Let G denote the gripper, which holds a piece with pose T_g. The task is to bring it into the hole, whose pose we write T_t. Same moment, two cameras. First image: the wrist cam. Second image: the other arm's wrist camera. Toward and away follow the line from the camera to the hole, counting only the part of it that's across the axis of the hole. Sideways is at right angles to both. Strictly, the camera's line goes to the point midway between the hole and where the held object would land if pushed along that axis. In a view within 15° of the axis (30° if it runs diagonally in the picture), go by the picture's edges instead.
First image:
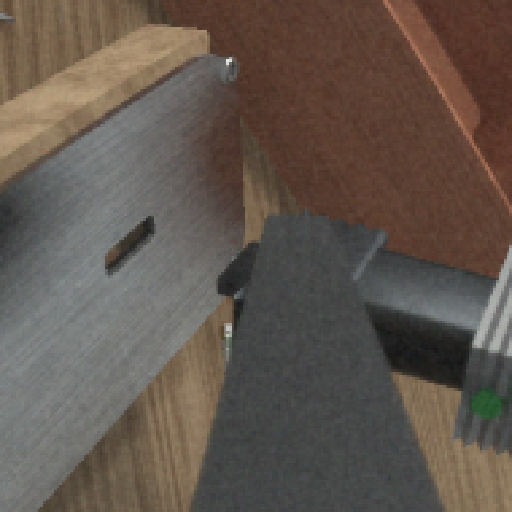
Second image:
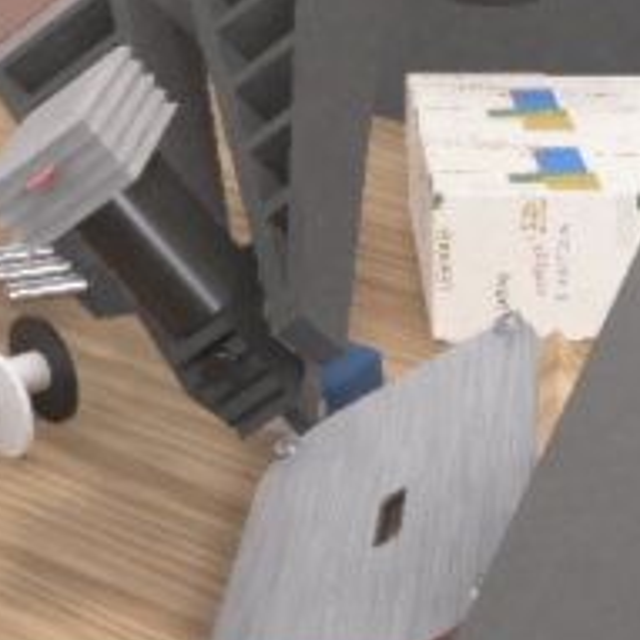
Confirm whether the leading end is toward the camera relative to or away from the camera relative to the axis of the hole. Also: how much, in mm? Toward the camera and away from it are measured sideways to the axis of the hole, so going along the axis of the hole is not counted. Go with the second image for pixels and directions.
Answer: 0 mm
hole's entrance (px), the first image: (130, 245)
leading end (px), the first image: (234, 265)
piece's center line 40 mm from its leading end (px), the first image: (453, 325)
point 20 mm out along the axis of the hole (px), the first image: (225, 266)
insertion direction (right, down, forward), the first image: [-0.91, -0.20, 0.37]
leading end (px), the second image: (312, 411)
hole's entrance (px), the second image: (390, 516)
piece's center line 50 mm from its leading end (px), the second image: (84, 153)
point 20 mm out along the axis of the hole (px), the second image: (316, 419)
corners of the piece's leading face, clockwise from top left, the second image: (309, 396), (323, 386), (314, 426), (300, 436)
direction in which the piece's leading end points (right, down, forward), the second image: [0.56, 0.69, 0.45]
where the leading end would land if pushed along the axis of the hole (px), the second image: (391, 516)
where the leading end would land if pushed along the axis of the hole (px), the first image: (131, 242)
